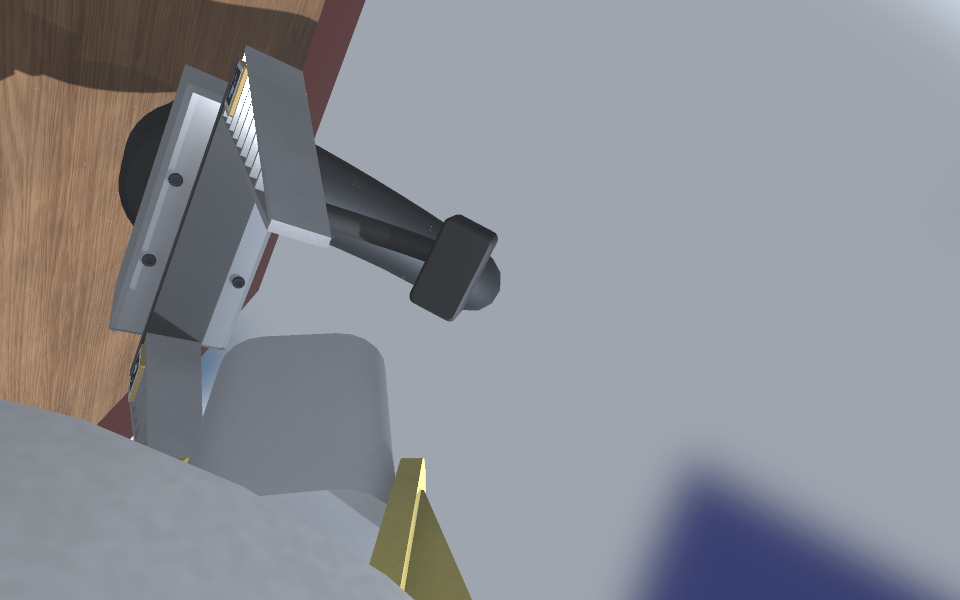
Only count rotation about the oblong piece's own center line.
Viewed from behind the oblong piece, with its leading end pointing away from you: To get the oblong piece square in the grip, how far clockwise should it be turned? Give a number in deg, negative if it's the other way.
-3
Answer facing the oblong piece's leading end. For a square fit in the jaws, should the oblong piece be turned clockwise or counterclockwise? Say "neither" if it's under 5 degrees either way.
neither
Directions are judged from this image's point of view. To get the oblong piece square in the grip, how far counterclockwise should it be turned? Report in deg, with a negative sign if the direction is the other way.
3
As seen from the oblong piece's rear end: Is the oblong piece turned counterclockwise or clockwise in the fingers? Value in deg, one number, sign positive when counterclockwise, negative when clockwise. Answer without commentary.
-3
